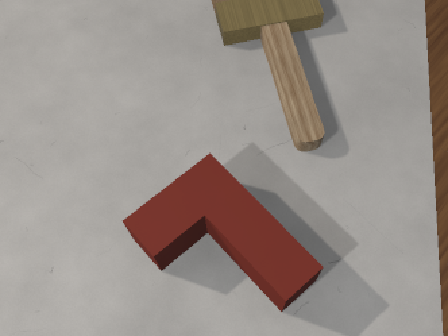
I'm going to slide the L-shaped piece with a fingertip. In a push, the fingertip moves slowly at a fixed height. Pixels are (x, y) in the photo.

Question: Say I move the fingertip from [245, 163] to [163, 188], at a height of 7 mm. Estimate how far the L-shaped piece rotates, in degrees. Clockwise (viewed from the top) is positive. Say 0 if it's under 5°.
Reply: -36
